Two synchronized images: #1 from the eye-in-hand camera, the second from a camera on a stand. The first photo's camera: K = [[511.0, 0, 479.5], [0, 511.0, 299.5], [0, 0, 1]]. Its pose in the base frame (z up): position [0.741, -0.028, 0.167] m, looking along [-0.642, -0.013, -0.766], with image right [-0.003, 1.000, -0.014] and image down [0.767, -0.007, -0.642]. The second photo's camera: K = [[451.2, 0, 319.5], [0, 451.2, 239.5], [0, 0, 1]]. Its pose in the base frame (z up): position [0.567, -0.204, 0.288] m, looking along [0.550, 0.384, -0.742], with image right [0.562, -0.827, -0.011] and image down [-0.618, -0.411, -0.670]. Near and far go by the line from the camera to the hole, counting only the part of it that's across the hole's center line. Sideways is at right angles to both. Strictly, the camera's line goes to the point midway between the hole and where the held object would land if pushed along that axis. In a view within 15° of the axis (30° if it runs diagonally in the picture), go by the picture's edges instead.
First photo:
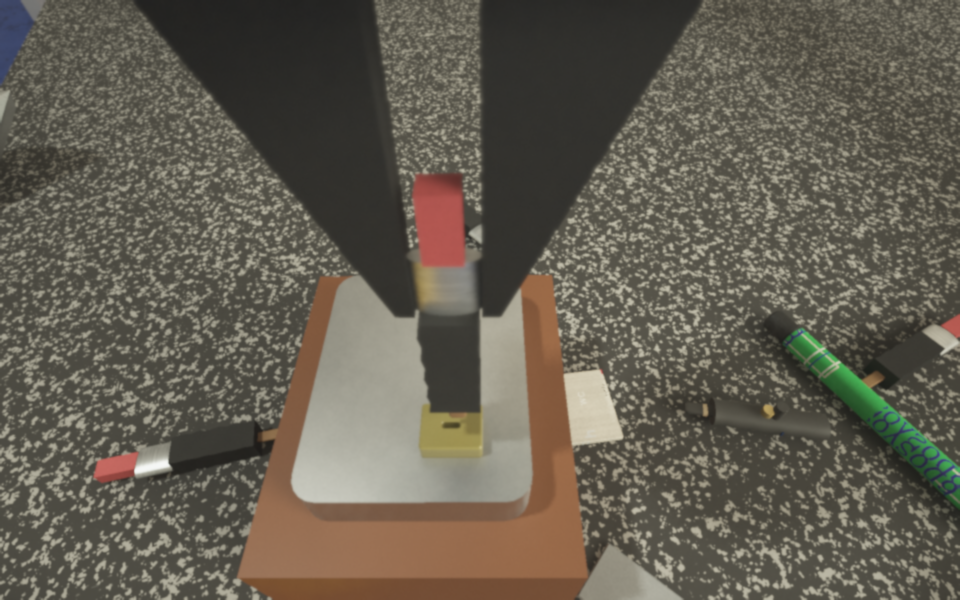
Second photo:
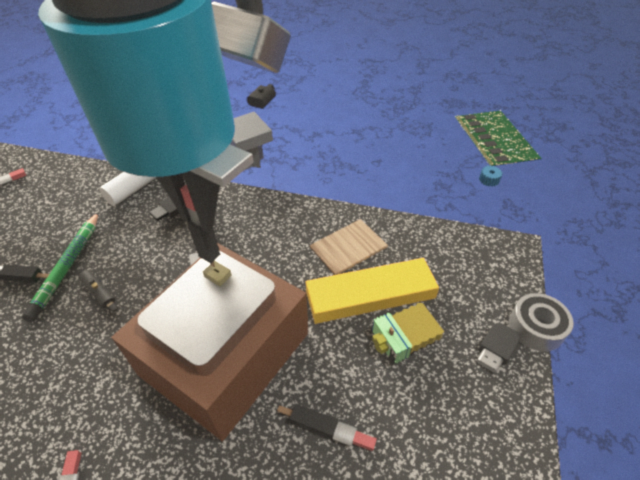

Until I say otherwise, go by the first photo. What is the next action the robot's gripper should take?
Move the grasped workpiece 2 mm to the left. Then guide it straight in.
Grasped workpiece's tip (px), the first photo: (457, 416)
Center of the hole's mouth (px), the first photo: (451, 424)
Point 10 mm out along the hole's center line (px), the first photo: (448, 405)
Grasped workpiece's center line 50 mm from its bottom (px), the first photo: (446, 277)
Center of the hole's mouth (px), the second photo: (216, 270)
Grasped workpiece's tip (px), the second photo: (212, 265)
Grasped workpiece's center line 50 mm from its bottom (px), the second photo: (196, 213)
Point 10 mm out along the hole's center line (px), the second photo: (213, 261)
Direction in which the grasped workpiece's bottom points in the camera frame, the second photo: [0.02, 0.67, 0.75]
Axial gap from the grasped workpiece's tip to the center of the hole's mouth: 4 mm
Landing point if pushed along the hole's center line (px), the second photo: (214, 269)
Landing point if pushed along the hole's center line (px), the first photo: (458, 424)
